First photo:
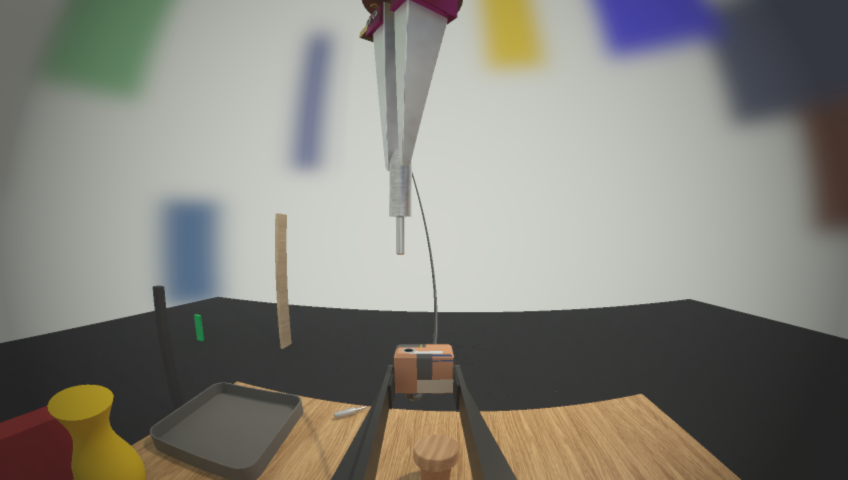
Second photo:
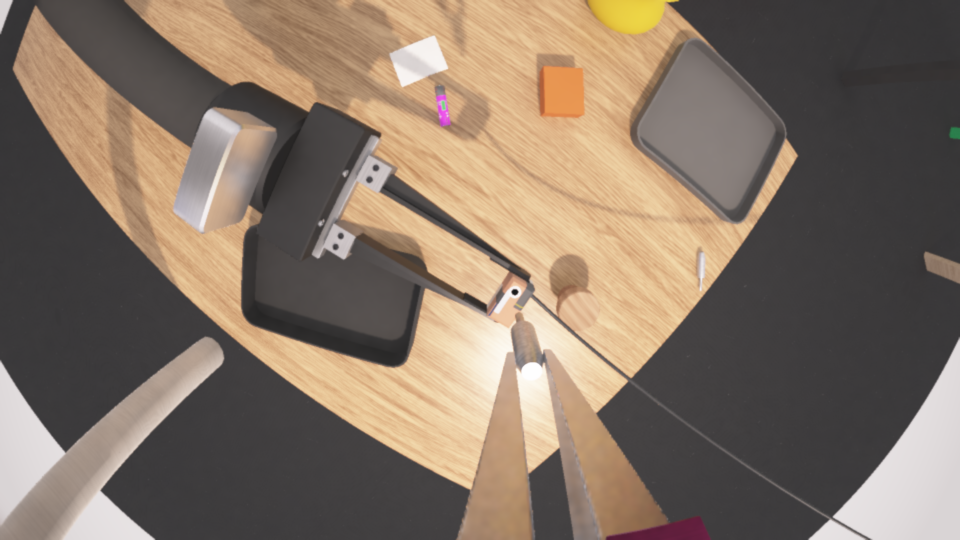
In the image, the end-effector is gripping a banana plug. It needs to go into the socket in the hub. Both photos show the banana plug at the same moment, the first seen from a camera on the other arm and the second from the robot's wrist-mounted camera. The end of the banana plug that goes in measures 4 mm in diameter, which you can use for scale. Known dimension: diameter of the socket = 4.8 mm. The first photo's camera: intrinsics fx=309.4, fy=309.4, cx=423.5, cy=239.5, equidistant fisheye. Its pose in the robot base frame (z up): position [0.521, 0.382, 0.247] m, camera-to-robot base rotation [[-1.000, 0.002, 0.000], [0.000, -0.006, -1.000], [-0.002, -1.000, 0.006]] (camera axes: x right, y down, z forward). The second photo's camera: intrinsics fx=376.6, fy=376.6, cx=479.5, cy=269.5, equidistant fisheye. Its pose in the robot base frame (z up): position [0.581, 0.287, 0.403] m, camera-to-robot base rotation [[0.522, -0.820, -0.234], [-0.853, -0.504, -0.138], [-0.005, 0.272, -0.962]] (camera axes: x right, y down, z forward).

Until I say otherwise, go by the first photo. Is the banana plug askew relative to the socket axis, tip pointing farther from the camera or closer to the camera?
Closer

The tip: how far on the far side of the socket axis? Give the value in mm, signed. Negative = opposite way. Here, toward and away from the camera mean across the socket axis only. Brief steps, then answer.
The first photo: tip at (400, 254), socket at (408, 350)
The second photo: tip at (518, 315), socket at (514, 292)
Let g be the gap along the axis, d the offset away from the first photo's camera, and s the offset to the right in the first photo
s ≈ -3.6 mm
In the first photo it looks 44.2 mm out along the axis: 0.93 g + 0.38 d = 44.2
In the second photo it looks 0.1 mm across the axis (right is positive): 0.79 d - 0.62 s = 0.1
Solving: g = 48.6 mm, d = -2.7 mm
Final answer: -2.7
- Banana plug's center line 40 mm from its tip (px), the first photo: (400, 170)
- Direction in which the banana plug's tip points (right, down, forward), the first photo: [0.00, 1.00, 0.00]
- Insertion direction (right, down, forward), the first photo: [0.00, 1.00, 0.03]
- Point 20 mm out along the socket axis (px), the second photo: (516, 303)
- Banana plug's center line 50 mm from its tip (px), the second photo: (531, 371)
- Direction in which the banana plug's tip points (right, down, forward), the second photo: [0.01, -0.27, 0.96]
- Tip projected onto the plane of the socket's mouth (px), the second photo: (513, 284)
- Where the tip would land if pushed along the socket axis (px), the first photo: (401, 352)
